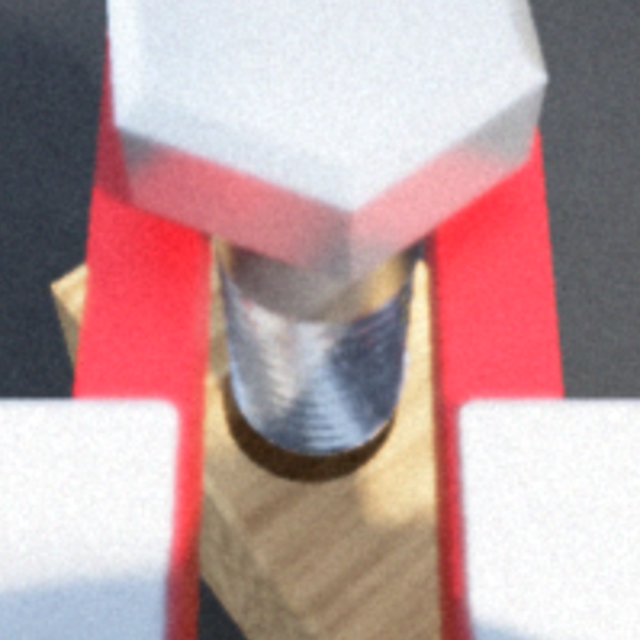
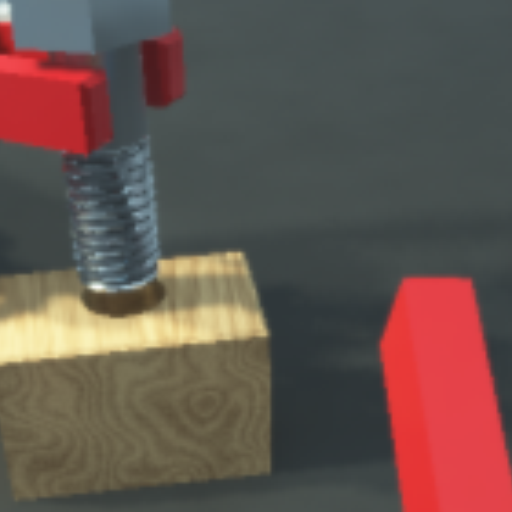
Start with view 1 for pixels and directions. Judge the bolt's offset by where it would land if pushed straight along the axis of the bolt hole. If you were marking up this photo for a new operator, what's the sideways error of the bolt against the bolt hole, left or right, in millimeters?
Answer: Right, 0.8 mm

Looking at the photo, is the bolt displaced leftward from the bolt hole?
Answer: No
